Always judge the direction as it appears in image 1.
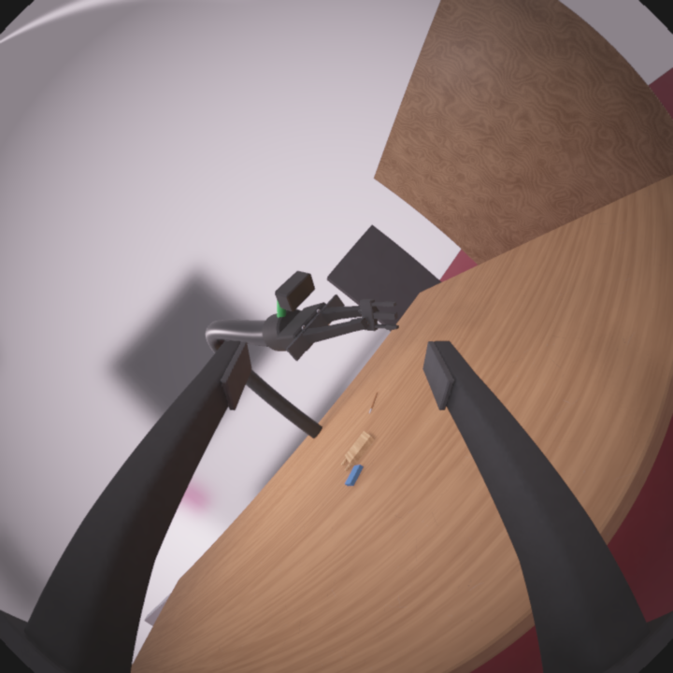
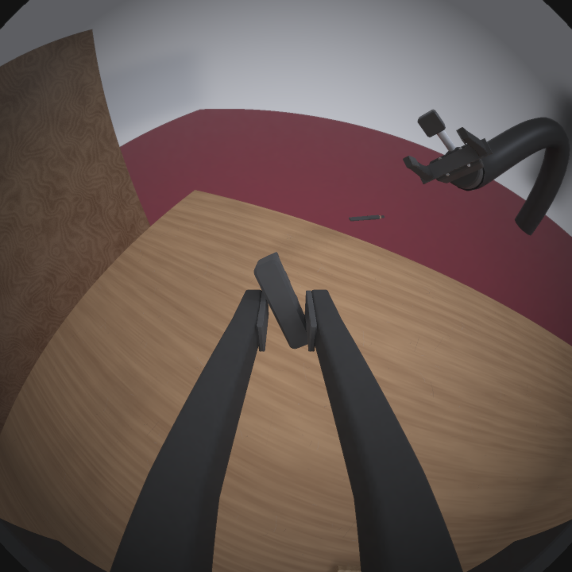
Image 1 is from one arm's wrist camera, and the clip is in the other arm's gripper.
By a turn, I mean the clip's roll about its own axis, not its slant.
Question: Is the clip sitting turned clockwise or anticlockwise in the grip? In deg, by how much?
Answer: clockwise, 23 degrees

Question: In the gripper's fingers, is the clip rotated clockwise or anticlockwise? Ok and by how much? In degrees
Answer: clockwise, 23 degrees

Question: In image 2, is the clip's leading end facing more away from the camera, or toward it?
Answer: away
